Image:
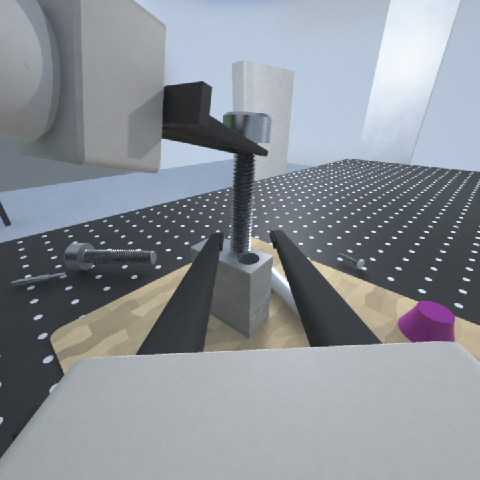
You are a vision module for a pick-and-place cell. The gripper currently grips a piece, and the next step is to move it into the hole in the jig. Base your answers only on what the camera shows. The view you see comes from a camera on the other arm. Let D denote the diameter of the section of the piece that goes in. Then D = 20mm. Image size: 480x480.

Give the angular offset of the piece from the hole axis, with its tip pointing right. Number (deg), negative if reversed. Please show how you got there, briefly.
Tip at (239, 250)
50 mm back along its center line: (242, 199)
If it were straight, that would be at (239, 200)
The difference has a component of 3.4 px right
At about 1.15 px/mm, that's 3.4 / 1.15 = 3.0 mm
Its back end leans asin(3.0 / 50) = 3° that way, so its tip points left
Answer: -3

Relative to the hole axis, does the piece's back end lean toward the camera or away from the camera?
away

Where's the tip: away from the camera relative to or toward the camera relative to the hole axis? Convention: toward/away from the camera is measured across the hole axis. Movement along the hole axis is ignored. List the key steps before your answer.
Tip at (239, 250), hole at (248, 258)
Gap along the axis ≈ 1.0 mm
Pushed straight in, it lands at (239, 251)
Its miss has a component of 6.5 px away from the camera
Scale that way ≈ 0.55 px/mm
Offset = 6.5 / 0.55 = 11.8 mm
Answer: away

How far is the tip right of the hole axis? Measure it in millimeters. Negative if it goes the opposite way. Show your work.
Tip at (239, 250), hole at (248, 258)
Gap along the axis ≈ 1.0 mm
Pushed straight in, it lands at (239, 251)
Its miss has a component of 8.4 px left
Scale that way ≈ 1.07 px/mm
Offset = 8.4 / 1.07 = 7.9 mm
Answer: -7.9

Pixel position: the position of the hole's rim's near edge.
(248, 264)

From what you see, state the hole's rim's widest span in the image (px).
23

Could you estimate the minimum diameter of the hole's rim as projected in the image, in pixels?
12

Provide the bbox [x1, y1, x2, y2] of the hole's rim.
[236, 252, 259, 264]

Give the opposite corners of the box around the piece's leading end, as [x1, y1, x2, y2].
[230, 246, 248, 255]

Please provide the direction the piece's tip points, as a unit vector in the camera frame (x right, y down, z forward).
[-0.05, 0.92, 0.39]
